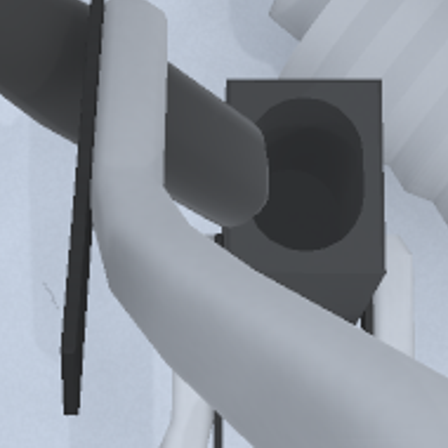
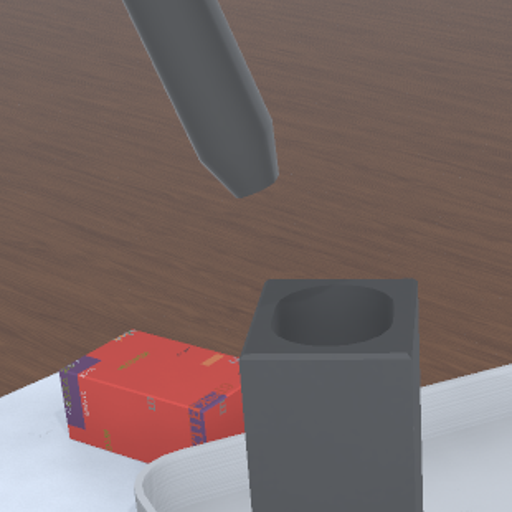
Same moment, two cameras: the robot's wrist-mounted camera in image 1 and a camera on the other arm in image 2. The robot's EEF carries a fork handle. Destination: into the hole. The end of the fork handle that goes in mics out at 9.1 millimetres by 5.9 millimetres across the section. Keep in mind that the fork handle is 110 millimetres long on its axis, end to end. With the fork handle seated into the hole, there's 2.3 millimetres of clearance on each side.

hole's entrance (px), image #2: (333, 314)
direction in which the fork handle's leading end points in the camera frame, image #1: [0.35, 0.38, 0.86]
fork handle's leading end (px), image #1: (248, 182)
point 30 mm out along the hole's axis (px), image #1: (322, 100)
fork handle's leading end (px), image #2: (257, 185)
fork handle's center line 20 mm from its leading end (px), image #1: (155, 122)
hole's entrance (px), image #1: (305, 173)
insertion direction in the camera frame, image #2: [0.00, 0.89, 0.46]
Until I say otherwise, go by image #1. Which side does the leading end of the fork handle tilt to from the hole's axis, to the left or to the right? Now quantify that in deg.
21.5° right
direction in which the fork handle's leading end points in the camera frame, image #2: [0.37, 0.85, 0.38]
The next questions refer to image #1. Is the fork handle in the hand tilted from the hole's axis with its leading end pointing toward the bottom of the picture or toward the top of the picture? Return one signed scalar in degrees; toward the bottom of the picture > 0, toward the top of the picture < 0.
+3.1
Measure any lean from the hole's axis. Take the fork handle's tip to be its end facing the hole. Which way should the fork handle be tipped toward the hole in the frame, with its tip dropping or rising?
rising
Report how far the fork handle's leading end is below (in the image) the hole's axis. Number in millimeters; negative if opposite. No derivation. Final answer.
+3.1
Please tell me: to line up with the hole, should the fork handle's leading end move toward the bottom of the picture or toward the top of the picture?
up
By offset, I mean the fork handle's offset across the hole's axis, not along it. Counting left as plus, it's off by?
5.3 mm
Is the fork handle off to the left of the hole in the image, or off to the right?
It's off to the left.
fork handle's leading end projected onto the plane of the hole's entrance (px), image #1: (245, 208)
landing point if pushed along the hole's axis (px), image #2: (268, 328)
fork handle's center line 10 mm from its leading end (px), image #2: (203, 69)
